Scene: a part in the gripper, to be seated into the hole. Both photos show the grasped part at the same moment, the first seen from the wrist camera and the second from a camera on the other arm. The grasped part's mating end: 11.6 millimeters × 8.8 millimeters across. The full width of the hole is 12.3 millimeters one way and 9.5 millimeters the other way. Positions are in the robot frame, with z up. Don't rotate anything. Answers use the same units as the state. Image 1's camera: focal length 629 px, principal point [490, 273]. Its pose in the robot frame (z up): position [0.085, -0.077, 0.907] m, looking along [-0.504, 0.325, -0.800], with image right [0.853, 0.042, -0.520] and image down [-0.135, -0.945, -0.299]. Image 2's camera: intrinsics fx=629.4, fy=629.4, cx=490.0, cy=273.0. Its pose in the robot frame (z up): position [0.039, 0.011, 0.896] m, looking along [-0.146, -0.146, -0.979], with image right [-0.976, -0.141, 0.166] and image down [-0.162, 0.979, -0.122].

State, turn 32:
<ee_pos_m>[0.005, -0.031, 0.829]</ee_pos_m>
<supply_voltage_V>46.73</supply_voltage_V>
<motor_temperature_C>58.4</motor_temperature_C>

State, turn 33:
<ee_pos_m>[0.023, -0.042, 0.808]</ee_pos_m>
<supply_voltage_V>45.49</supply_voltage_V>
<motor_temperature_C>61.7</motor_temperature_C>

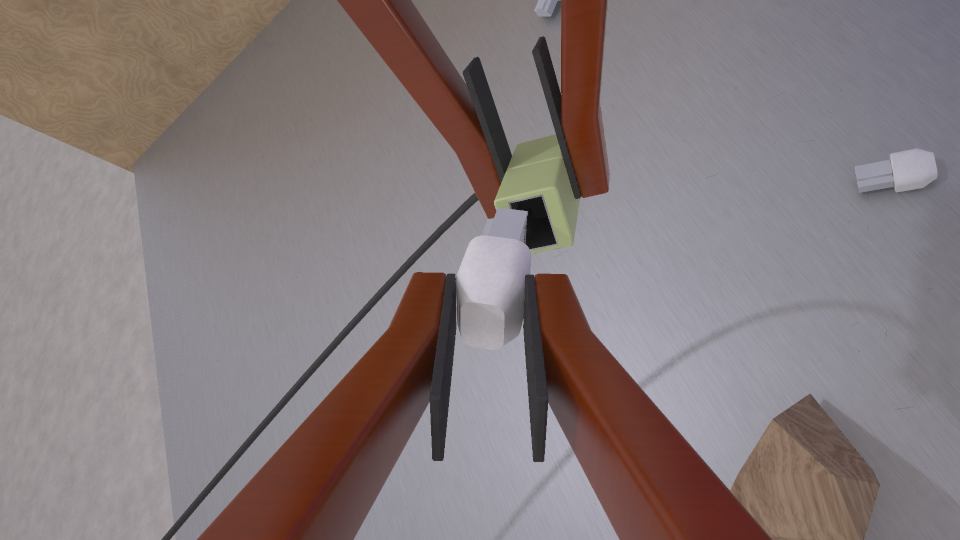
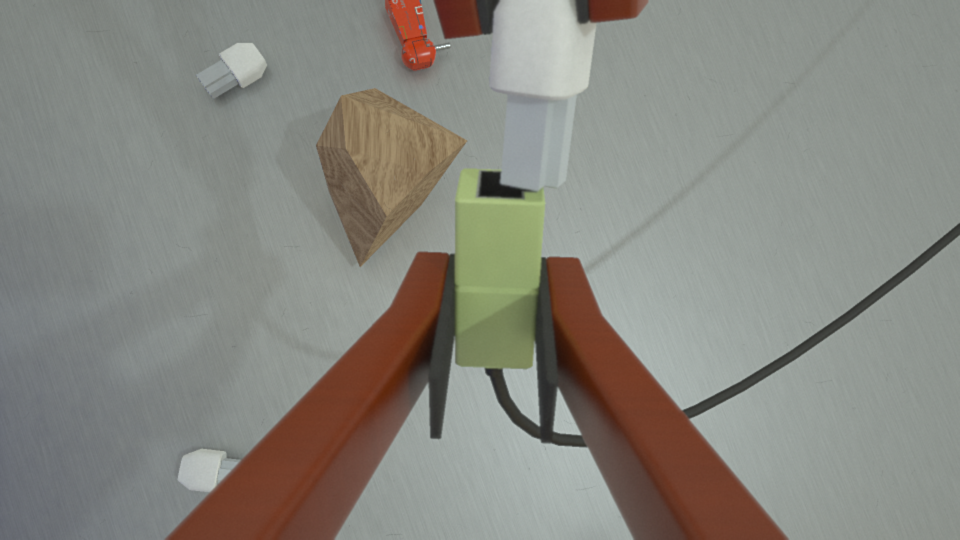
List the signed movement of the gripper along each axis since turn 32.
[0.018, -0.011, -0.021]
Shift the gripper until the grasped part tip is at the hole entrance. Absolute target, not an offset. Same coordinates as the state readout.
[0.028, -0.041, 0.807]
